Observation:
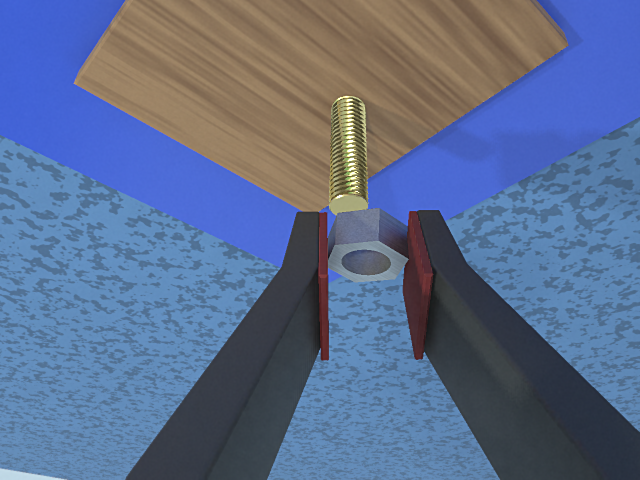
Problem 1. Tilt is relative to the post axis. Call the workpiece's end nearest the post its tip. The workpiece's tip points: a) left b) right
b
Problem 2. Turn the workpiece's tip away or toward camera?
away
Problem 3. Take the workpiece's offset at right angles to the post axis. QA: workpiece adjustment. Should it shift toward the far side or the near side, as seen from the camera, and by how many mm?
Far side, 7.5 mm
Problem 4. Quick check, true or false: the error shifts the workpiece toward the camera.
True
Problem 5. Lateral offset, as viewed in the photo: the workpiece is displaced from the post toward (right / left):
Right
